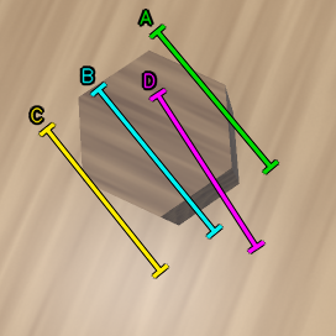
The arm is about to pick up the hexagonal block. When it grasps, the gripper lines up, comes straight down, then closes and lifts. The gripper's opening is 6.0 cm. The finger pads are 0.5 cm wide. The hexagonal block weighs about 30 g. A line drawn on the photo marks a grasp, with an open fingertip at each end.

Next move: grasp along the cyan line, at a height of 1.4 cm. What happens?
It's held firmly, and lifts cleanly.
